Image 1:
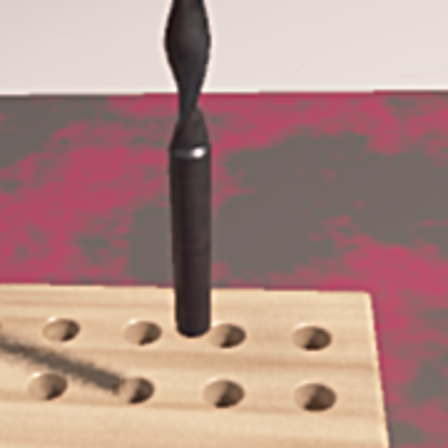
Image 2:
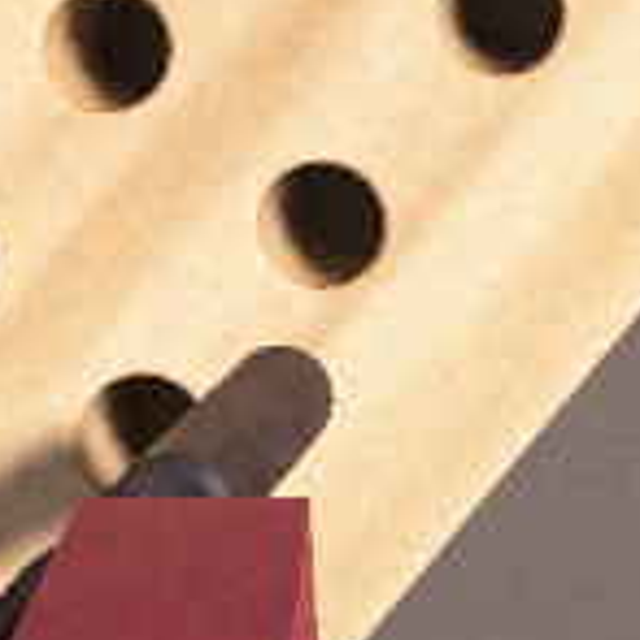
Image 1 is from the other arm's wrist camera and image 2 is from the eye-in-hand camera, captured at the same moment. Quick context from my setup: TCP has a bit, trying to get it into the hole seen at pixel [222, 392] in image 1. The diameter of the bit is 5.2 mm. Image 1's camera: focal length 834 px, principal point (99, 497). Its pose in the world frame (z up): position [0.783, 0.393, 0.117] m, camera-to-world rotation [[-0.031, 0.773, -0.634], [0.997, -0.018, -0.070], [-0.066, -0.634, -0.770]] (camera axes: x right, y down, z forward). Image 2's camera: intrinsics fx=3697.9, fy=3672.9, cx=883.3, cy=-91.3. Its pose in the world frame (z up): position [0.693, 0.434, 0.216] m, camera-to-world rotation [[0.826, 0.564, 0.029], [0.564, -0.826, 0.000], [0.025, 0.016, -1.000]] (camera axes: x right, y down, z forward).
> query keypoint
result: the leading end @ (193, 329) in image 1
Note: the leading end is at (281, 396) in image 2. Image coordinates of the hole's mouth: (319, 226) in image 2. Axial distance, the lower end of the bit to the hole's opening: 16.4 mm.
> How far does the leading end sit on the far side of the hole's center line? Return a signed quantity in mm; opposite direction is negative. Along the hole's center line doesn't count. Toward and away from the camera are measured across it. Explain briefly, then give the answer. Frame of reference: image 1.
Leading end at (193, 329), hole at (222, 392)
Gap along the axis ≈ 16.4 mm
Pushed straight in, it lands at (191, 410)
Its miss has a component of 18.8 px to the near side
Scale that way ≈ 4.35 px/mm
Offset = 18.8 / 4.35 = 4.3 mm
So: -4.3

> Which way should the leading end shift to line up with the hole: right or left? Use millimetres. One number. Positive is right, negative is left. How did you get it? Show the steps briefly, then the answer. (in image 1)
Leading end at (193, 329), hole at (222, 392)
Gap along the axis ≈ 16.4 mm
Pushed straight in, it lands at (191, 410)
Its miss has a component of 30.5 px left
Scale that way ≈ 6.26 px/mm
Offset = 30.5 / 6.26 = 4.9 mm
So: 4.9

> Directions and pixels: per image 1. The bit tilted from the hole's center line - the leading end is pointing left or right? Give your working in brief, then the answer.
Leading end at (193, 329)
30 mm back along its center line: (188, 126)
If it were straight, that would be at (198, 126)
The difference has a component of 9.6 px left
At about 8.59 px/mm, that's 9.6 / 8.59 = 1.1 mm
Its back end leans asin(1.1 / 30) = 2° that way, so its leading end points right
So: right

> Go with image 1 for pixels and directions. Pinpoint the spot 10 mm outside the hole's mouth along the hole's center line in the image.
(225, 344)

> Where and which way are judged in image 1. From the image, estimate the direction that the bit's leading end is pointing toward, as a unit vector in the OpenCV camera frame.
[0.10, 0.64, 0.76]

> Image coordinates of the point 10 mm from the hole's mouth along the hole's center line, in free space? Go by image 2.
(293, 246)

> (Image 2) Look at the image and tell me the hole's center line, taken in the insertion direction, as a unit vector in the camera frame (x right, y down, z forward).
[-0.02, -0.02, 1.00]

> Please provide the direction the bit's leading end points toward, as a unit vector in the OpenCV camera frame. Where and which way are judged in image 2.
[0.00, -0.04, 1.00]

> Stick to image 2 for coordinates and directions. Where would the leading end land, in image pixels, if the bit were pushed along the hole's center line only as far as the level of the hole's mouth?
(324, 350)

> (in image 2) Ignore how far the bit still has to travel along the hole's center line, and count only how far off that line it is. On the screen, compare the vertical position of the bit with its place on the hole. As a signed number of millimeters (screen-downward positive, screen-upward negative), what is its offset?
+6.5 mm
